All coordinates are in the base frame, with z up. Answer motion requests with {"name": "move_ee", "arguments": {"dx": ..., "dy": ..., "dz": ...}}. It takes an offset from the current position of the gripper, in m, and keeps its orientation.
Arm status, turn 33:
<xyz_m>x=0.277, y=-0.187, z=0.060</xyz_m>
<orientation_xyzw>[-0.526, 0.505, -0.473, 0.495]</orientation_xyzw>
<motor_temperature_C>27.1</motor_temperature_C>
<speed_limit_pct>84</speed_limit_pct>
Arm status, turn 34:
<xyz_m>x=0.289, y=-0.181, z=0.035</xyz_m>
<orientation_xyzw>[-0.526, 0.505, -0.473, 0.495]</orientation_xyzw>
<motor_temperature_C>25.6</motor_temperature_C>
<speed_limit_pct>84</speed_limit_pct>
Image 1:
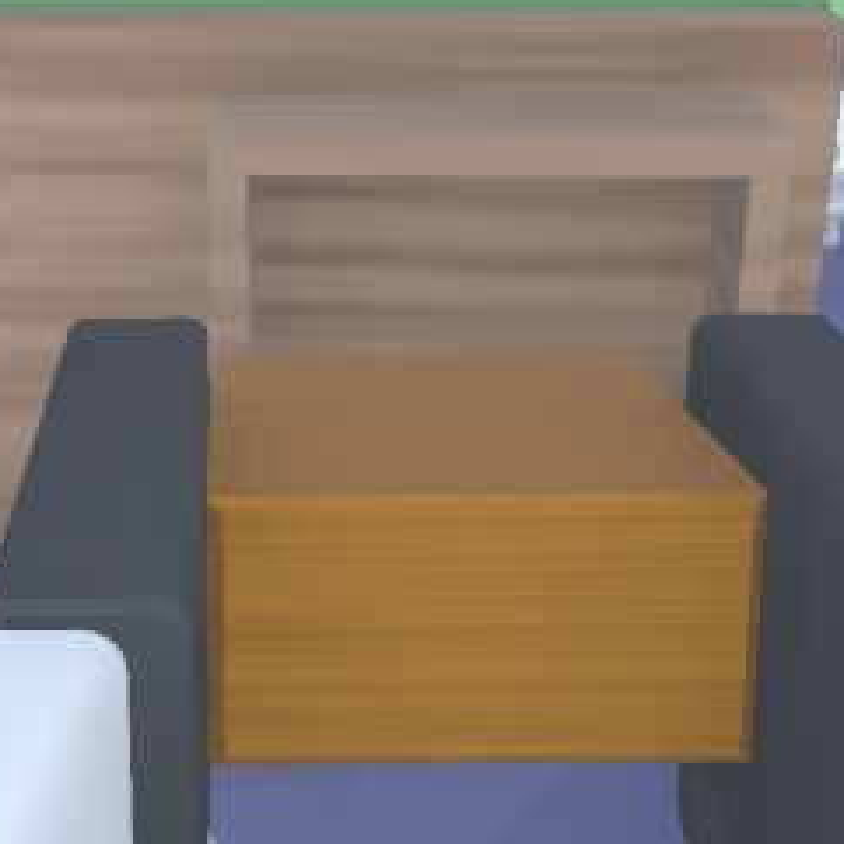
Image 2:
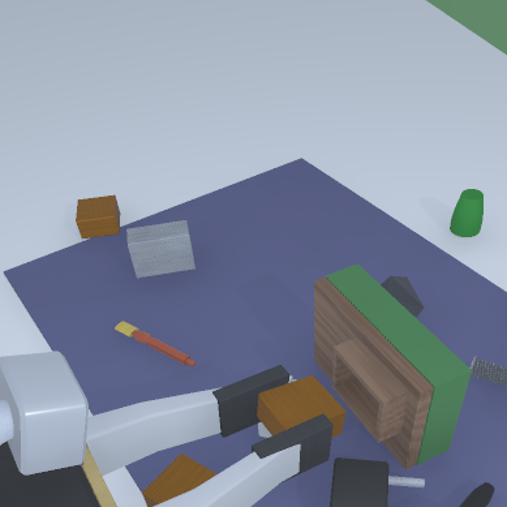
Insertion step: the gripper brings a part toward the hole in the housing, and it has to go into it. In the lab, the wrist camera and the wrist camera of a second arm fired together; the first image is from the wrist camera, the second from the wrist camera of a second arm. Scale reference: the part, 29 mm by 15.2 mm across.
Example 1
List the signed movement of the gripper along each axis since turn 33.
x=0.012, y=0.006, z=-0.025
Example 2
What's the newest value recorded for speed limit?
84%
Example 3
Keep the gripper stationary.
{"name": "move_ee", "arguments": {"dx": 0.000, "dy": 0.000, "dz": 0.000}}
